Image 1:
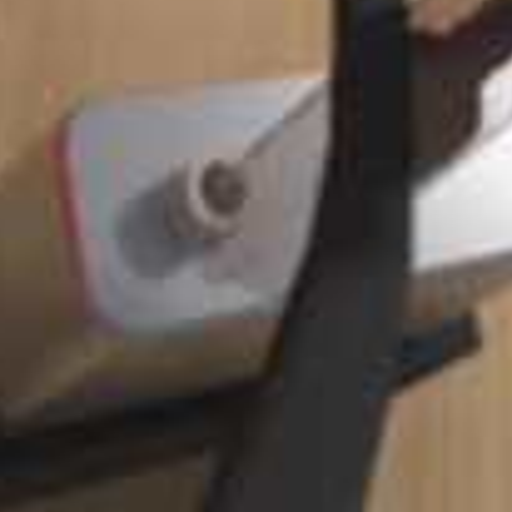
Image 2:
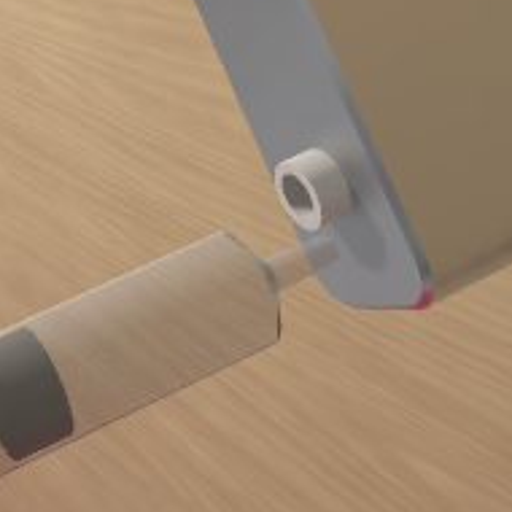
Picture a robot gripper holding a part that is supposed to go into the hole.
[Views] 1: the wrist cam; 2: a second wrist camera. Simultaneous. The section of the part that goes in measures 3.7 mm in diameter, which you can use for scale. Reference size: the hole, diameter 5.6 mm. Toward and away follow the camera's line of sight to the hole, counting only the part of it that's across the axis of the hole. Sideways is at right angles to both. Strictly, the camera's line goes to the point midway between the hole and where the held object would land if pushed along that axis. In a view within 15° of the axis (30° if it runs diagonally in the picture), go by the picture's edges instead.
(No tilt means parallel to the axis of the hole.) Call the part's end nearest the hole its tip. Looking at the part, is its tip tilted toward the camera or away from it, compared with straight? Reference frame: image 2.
toward
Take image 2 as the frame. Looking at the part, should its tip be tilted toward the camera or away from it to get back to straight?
away
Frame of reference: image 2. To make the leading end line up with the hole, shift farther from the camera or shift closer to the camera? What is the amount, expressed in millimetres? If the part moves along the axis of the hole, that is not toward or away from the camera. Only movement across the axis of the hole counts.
7.1 mm farther
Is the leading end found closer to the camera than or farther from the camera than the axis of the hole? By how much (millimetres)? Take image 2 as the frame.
7.1 mm closer
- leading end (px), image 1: (212, 270)
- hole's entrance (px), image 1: (223, 188)
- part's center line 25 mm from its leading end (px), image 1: (336, 167)
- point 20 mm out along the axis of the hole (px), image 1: (318, 116)
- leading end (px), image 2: (330, 248)
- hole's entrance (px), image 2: (297, 196)
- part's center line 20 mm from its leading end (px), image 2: (172, 321)
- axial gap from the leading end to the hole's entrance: 3.3 mm
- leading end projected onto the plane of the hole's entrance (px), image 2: (354, 236)
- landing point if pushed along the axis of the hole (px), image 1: (197, 281)
